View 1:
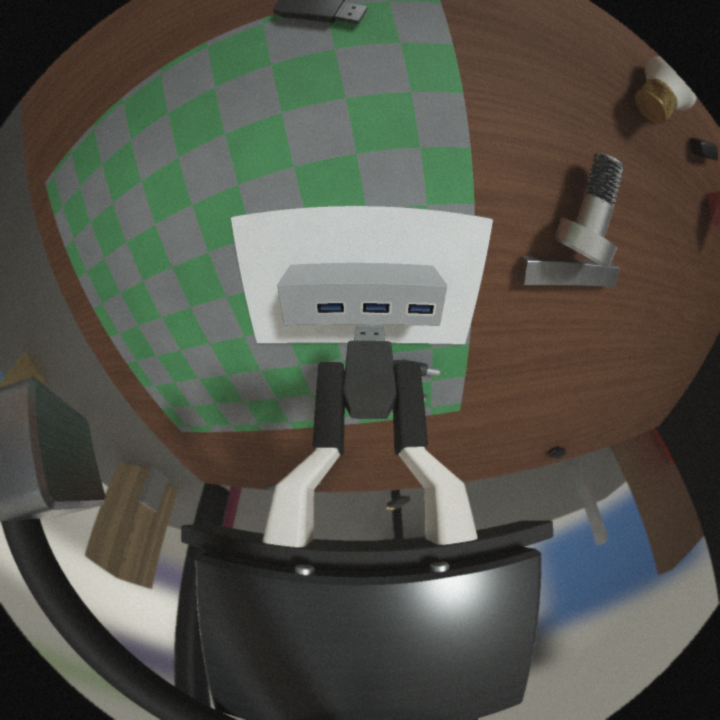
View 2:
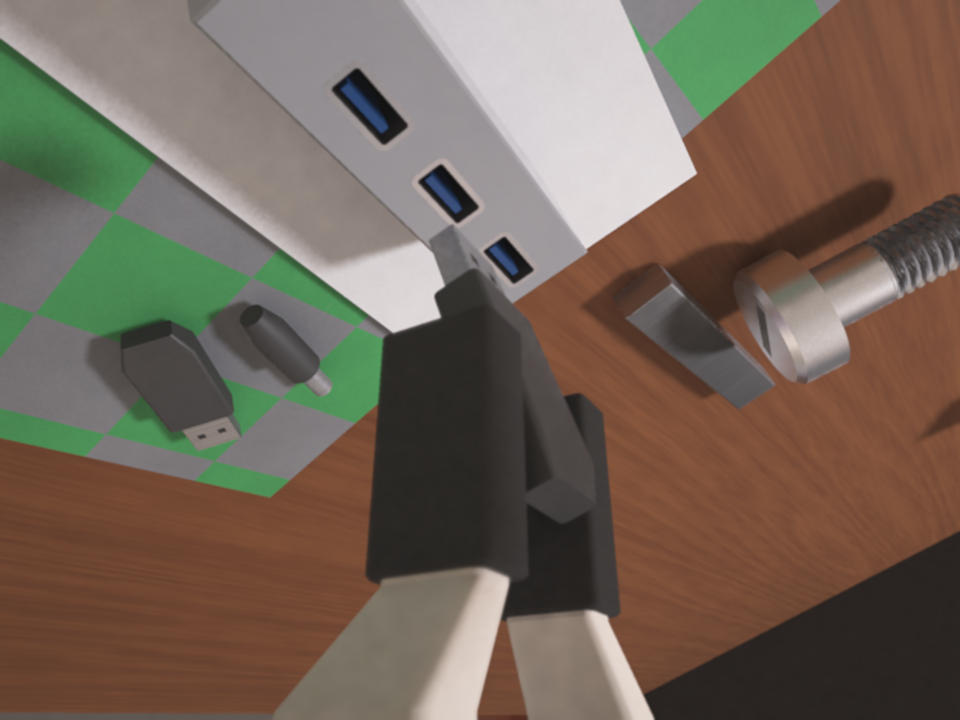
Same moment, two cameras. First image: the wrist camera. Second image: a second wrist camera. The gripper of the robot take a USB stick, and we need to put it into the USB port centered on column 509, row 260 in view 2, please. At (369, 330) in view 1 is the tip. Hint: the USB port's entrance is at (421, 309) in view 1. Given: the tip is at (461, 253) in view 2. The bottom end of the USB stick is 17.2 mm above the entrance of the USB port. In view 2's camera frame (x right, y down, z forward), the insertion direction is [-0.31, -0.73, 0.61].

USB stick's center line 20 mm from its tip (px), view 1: (369, 361)
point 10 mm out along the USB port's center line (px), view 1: (425, 319)
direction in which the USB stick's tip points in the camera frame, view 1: [0.03, -0.67, 0.74]
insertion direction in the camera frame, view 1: [0.00, -0.65, 0.76]
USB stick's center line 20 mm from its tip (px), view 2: (499, 349)
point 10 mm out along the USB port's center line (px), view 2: (527, 296)
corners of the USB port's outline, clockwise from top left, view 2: (482, 251), (504, 235), (534, 270), (513, 284)
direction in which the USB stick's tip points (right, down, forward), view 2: [-0.27, -0.74, 0.62]
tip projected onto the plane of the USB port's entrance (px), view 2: (431, 186)
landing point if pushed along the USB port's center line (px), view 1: (368, 310)
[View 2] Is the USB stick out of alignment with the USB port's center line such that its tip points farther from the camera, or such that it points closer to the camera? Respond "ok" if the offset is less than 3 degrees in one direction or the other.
ok
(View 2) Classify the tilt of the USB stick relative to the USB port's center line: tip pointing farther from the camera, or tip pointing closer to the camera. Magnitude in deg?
1 degree farther
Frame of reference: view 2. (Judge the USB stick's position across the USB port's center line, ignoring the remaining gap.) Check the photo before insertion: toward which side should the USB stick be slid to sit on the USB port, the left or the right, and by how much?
The right, 7 mm
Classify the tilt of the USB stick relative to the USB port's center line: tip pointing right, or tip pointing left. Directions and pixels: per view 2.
right
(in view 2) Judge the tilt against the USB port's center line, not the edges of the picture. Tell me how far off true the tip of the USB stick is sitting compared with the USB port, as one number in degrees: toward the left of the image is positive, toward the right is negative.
-2°
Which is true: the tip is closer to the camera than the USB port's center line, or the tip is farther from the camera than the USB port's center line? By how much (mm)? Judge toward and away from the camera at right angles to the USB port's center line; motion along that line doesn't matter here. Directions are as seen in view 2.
24 mm closer
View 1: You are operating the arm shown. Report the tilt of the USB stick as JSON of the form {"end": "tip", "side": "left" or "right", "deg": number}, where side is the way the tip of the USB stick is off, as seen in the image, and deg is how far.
{"end": "tip", "side": "right", "deg": 2}
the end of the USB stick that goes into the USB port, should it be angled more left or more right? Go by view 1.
left
